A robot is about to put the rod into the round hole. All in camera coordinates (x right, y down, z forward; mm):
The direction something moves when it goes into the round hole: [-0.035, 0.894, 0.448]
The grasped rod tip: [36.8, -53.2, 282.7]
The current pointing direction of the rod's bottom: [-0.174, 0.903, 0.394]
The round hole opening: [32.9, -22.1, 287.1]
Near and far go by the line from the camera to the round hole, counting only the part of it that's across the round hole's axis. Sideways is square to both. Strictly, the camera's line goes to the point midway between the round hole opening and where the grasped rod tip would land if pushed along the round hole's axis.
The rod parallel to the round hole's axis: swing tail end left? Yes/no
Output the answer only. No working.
yes
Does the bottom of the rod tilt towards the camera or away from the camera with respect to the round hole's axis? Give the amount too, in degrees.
4.1 degrees towards
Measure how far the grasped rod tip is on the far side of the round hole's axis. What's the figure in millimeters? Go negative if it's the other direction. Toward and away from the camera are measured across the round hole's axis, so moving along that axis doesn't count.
10.3
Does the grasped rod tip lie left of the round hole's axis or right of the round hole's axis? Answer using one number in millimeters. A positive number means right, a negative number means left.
1.4
